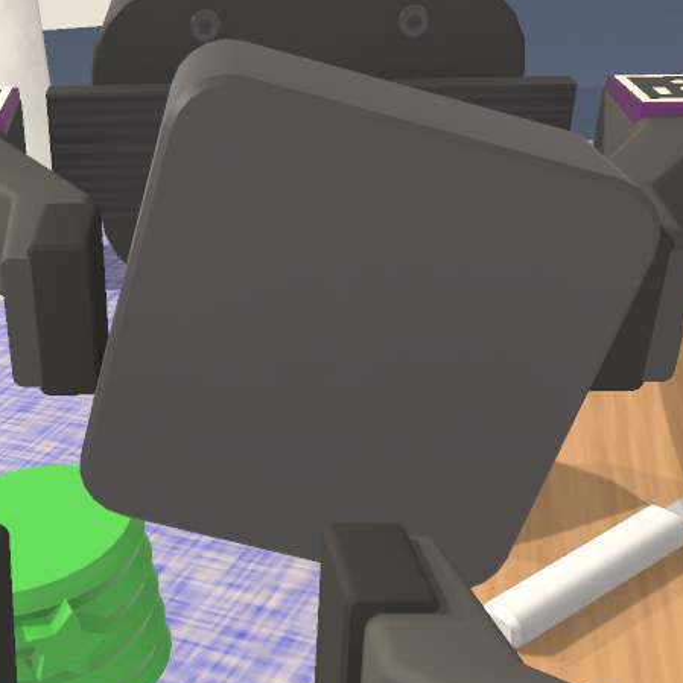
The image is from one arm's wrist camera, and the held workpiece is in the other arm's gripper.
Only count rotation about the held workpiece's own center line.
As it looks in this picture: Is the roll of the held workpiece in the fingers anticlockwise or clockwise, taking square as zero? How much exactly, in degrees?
Clockwise, 16 degrees
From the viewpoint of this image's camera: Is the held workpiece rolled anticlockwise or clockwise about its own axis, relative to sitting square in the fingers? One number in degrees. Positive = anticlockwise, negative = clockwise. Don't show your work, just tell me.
-16
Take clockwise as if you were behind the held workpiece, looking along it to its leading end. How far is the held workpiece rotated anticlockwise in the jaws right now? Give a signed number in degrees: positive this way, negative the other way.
16
